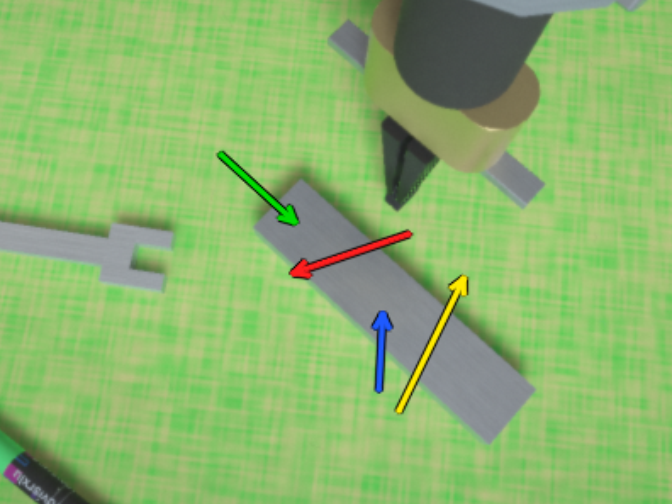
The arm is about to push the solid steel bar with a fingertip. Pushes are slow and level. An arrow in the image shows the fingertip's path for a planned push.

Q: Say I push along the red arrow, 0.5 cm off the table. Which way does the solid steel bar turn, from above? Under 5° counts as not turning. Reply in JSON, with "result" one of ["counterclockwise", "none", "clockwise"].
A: {"result": "counterclockwise"}
